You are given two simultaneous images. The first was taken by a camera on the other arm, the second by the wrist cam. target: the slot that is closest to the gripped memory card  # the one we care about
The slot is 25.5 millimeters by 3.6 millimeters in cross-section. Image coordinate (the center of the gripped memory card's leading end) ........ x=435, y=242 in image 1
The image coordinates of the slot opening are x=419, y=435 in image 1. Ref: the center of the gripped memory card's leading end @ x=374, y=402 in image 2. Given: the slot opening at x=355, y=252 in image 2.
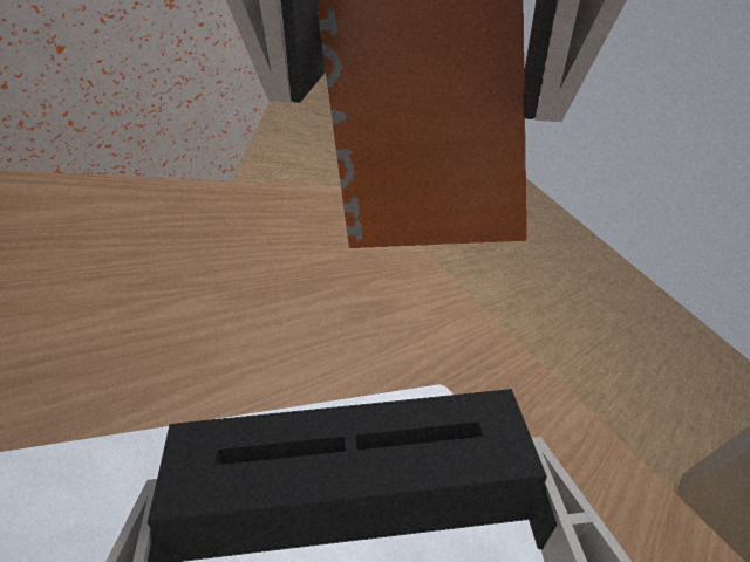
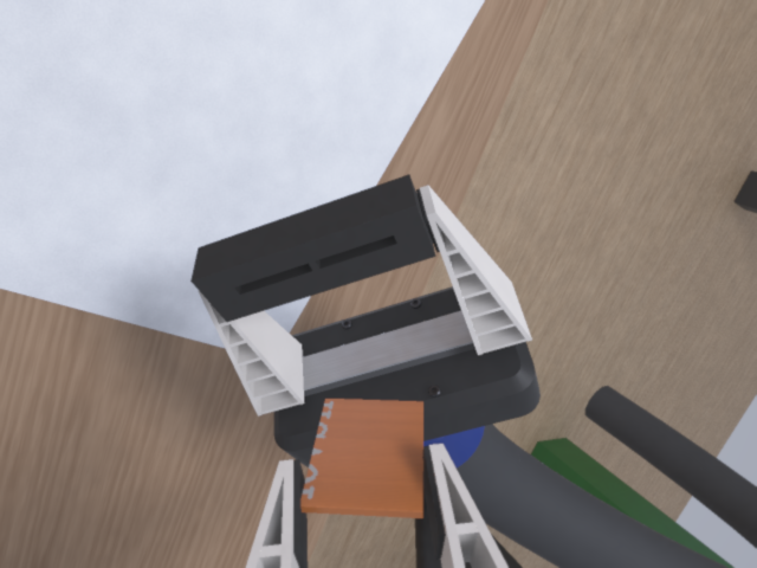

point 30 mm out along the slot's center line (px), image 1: x=424, y=327
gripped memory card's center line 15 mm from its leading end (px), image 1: x=426, y=129
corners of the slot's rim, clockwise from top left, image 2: x=315, y=261, x=393, y=235, x=397, y=243, x=319, y=268
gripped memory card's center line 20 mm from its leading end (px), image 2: x=366, y=465
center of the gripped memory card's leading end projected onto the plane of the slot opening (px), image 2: x=360, y=263
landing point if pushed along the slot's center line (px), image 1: x=422, y=456
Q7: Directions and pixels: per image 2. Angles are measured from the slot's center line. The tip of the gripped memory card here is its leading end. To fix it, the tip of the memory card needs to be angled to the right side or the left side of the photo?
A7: It needs to be angled to the left side.
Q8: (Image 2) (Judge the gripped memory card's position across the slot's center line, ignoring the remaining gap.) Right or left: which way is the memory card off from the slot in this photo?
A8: It's off to the right.
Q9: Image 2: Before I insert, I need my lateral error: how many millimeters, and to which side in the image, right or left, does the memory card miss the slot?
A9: 1 mm, right
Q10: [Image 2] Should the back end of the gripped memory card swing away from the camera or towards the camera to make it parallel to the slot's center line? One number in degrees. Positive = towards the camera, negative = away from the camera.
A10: -17
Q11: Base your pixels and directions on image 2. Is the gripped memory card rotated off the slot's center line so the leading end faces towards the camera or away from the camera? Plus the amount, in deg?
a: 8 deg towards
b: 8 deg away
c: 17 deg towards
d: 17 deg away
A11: d
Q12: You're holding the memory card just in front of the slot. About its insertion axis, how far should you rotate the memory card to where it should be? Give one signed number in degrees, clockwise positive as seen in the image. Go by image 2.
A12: -18°
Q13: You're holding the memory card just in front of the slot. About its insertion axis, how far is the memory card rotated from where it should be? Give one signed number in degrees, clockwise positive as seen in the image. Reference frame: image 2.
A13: +18°
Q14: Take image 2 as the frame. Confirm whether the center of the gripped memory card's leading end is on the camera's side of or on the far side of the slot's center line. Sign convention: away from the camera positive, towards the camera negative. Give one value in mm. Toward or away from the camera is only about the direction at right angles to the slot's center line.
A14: 5
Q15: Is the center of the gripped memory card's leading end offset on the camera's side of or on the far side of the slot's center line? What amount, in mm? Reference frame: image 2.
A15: 5 mm to the far side
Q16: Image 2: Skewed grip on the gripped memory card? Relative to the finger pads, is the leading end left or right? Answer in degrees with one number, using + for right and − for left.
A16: 10
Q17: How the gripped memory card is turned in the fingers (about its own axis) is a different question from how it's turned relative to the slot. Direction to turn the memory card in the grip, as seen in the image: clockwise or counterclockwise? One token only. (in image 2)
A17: counterclockwise
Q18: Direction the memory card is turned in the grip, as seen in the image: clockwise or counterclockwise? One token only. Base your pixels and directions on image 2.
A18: clockwise
